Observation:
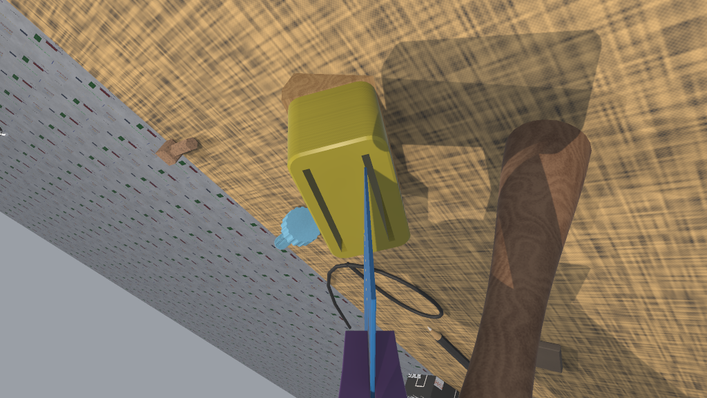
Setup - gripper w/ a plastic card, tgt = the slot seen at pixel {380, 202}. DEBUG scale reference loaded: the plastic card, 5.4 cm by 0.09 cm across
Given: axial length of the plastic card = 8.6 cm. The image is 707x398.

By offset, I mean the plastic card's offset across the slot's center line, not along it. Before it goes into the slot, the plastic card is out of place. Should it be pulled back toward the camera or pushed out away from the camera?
Pushed out

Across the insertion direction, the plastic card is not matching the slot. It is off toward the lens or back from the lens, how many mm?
Toward the lens, 1.6 mm.

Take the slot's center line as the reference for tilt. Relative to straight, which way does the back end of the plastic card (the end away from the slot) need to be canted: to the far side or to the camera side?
Far side

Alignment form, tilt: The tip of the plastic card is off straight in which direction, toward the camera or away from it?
The tip is off straight by 27.9° away from the camera.

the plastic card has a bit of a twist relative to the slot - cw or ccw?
cw

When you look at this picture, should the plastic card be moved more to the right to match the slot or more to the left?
right

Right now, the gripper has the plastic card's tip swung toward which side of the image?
Right

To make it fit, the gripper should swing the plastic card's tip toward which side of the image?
Left
